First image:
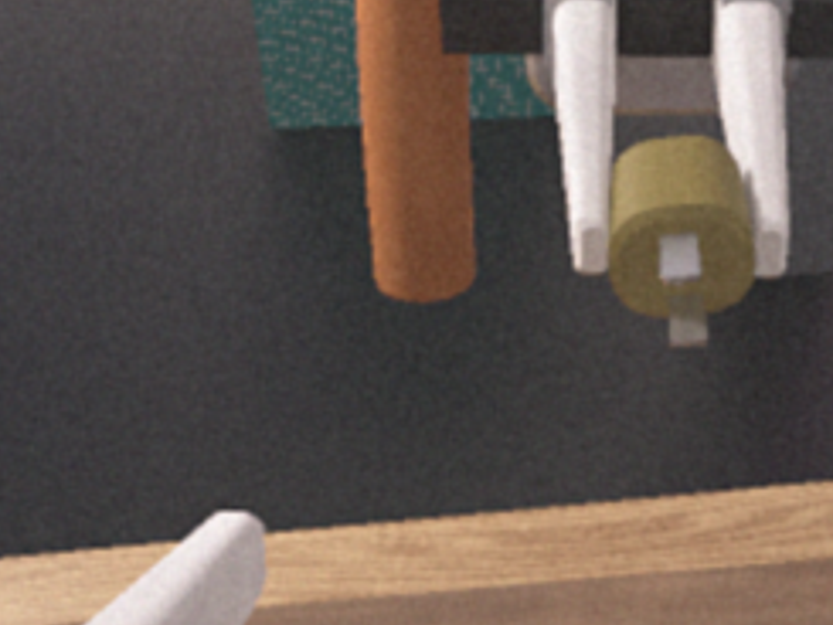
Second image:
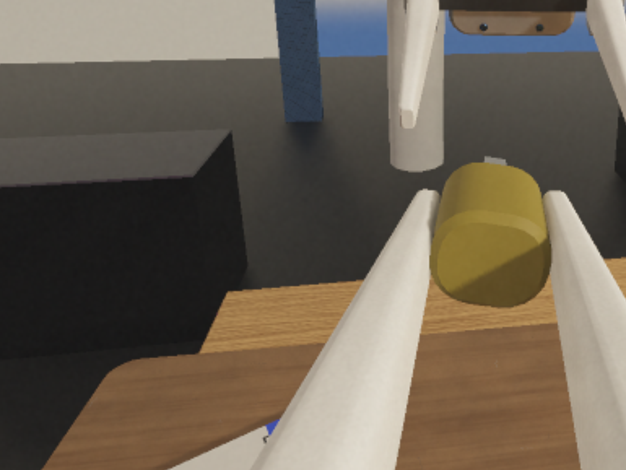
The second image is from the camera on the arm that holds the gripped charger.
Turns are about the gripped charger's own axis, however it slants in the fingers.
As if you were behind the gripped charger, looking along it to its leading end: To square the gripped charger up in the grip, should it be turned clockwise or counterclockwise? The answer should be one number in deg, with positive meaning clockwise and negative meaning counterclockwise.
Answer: -9
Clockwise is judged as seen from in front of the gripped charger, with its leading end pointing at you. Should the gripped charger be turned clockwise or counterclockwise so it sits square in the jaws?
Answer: Clockwise
